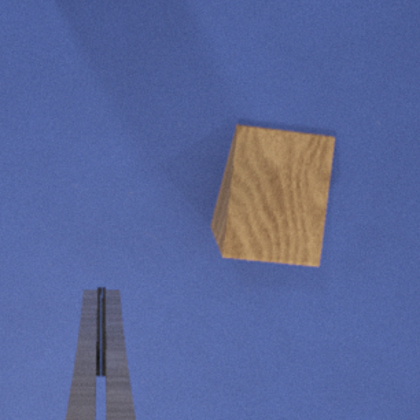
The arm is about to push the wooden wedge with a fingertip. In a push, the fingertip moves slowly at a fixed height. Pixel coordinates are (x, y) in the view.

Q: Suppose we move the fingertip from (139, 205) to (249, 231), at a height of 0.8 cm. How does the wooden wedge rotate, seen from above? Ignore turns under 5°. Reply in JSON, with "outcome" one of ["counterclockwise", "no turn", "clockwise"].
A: {"outcome": "counterclockwise"}
